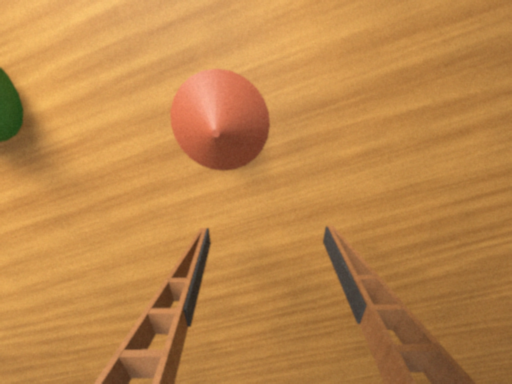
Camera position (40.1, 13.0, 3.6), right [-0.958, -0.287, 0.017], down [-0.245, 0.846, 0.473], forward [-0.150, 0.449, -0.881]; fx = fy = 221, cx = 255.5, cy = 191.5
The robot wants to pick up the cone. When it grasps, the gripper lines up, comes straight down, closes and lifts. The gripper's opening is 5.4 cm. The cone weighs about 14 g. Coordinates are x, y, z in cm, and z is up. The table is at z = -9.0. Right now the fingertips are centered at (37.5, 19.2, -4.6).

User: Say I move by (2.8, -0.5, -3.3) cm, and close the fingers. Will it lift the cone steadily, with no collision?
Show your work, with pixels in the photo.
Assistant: Open fingertips: (172, 182) and (266, 181)
Their height above the table: 1.1 cm
Way in: clear.
Between the pads: nothing. They close 0.9 cm short of it.
Answer: No.

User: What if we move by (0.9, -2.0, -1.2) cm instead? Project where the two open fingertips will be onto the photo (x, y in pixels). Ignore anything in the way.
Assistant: (202, 183) and (316, 182)

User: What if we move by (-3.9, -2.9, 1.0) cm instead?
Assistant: (317, 217) and (451, 216)

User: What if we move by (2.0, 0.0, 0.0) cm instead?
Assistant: (167, 226) and (285, 225)

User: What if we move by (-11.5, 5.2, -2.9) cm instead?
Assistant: (351, 295) and (421, 293)

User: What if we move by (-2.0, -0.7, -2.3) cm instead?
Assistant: (255, 207) and (350, 206)

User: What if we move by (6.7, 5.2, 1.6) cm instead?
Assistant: (41, 310) and (157, 308)
